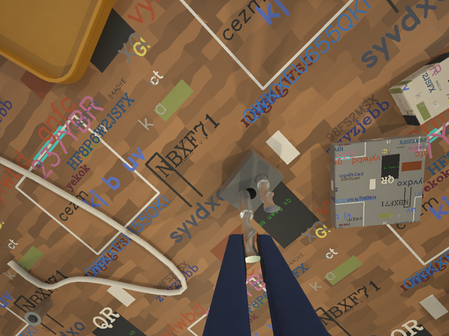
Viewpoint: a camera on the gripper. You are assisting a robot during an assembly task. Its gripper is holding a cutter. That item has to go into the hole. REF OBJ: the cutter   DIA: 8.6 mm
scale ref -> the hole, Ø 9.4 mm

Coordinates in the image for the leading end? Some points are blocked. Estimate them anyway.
(243, 194)
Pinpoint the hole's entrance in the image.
(250, 193)
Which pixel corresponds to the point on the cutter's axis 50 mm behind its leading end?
(249, 233)
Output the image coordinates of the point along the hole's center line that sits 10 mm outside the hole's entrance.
(250, 198)
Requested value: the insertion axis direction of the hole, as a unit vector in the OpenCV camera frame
[0.05, -0.25, 0.97]
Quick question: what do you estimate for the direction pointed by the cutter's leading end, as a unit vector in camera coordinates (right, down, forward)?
[0.02, -0.33, 0.94]
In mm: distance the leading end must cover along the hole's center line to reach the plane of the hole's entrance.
1 mm
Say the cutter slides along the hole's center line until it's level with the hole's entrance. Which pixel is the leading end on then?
(243, 193)
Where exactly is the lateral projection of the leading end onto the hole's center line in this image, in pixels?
(250, 194)
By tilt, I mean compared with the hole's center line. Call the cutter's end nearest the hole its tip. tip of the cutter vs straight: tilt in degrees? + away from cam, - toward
-5°
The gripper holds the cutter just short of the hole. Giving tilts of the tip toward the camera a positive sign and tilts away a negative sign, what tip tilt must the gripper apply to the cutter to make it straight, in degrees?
-5°
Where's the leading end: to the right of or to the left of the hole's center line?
left
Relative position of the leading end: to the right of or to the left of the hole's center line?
left
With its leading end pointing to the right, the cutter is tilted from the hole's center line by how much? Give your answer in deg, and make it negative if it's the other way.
-1
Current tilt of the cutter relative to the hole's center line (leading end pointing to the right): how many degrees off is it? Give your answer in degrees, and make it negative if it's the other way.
-1
